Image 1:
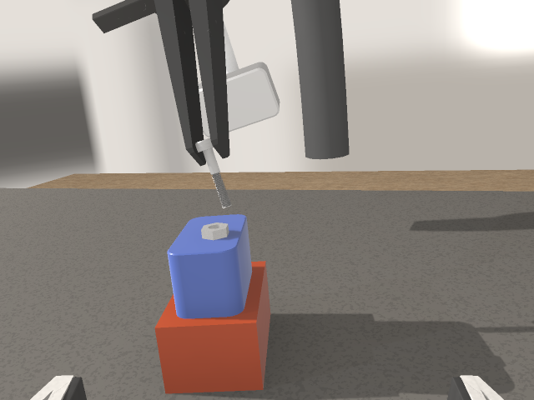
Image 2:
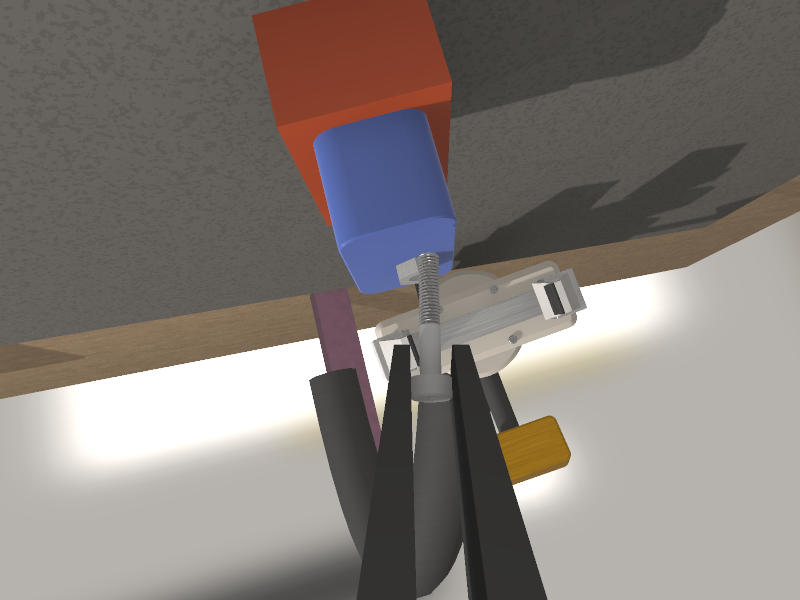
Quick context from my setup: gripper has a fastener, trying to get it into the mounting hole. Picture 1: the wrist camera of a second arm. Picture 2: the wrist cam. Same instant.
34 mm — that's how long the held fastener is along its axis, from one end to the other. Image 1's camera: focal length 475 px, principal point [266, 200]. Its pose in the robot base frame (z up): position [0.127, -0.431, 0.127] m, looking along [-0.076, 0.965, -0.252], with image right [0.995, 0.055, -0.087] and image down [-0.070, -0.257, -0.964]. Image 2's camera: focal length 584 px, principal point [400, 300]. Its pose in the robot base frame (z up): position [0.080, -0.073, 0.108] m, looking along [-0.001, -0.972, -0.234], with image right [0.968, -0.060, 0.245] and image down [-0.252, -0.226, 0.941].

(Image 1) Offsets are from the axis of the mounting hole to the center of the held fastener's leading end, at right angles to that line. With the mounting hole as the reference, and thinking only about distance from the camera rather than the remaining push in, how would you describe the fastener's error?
Further from the camera than the target
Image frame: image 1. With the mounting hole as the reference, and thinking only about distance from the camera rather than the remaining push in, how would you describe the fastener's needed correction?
Closer to the camera
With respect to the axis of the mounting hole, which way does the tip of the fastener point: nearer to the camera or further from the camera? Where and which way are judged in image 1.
nearer
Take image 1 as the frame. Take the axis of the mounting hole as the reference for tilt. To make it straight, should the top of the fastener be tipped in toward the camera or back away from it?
It should be tipped 8 degrees in toward the camera.
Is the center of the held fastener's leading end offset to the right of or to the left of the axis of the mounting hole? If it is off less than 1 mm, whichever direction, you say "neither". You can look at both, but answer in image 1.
right
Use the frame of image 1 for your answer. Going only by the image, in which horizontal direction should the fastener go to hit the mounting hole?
Leftward
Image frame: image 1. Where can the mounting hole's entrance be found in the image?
[214, 226]
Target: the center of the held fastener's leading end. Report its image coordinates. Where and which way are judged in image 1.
[227, 206]
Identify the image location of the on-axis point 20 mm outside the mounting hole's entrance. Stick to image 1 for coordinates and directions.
[209, 183]
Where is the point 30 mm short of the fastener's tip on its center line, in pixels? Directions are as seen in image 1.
[207, 148]
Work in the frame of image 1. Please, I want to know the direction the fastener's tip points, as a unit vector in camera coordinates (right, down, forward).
[0.32, 0.94, 0.13]
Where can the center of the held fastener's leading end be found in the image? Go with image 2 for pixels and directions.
[428, 256]
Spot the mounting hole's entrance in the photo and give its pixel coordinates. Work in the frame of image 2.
[419, 277]
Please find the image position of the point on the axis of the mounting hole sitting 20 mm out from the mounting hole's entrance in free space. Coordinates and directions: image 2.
[437, 345]
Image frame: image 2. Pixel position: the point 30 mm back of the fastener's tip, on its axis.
[430, 380]
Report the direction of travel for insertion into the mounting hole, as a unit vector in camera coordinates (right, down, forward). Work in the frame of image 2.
[-0.24, -0.94, 0.23]
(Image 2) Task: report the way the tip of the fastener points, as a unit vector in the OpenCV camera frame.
[0.00, -0.95, 0.32]
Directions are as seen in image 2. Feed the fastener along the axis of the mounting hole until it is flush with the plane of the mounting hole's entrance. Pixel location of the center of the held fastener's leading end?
[426, 247]
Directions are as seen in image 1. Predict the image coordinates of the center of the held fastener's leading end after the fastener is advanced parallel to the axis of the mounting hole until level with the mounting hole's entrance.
[227, 210]
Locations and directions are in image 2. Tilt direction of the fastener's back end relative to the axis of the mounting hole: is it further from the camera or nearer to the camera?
nearer
